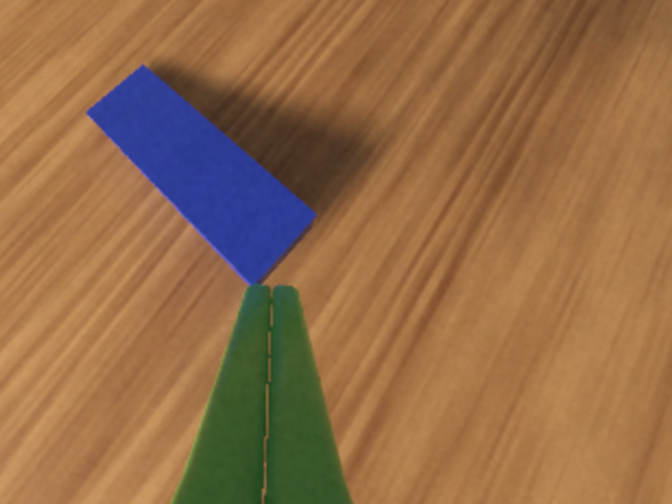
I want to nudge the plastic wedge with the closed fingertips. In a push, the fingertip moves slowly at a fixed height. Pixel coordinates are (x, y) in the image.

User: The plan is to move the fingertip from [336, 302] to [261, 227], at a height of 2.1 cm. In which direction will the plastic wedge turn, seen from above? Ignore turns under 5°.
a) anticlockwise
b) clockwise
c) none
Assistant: c
